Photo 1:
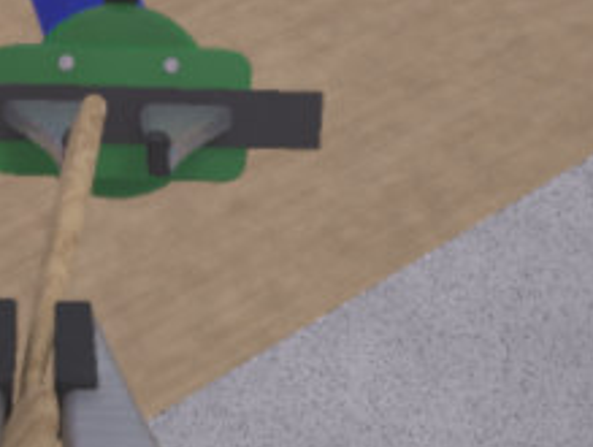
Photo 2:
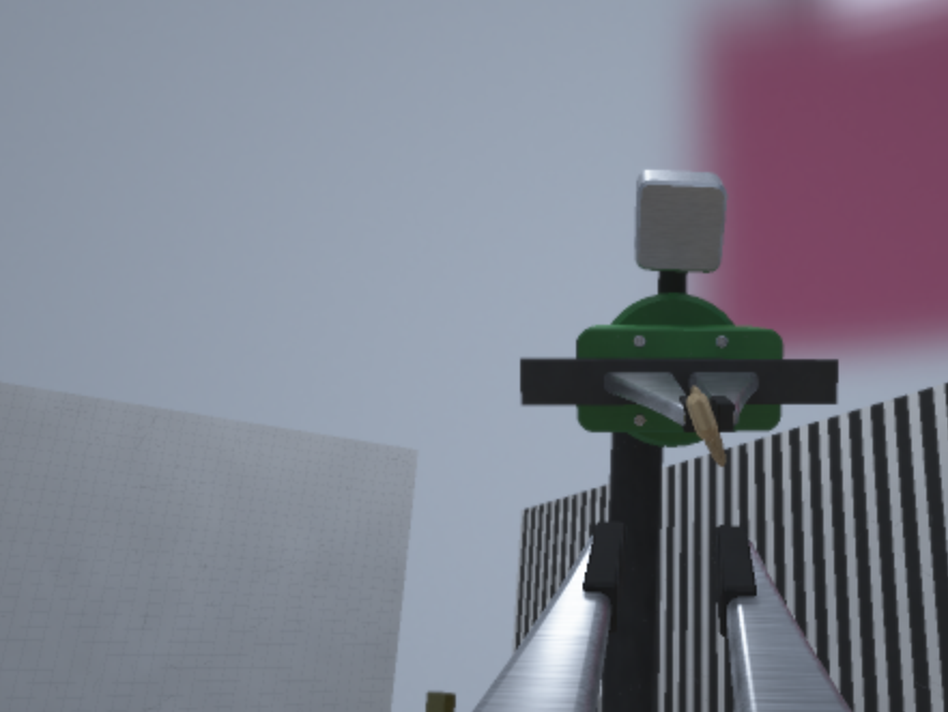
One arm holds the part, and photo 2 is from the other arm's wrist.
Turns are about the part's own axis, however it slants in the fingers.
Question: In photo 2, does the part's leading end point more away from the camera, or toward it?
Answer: toward

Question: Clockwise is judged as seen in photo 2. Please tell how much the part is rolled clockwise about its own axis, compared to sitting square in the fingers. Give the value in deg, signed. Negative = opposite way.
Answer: -19.8

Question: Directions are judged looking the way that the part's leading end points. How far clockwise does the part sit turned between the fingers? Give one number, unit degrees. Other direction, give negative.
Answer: +19.8
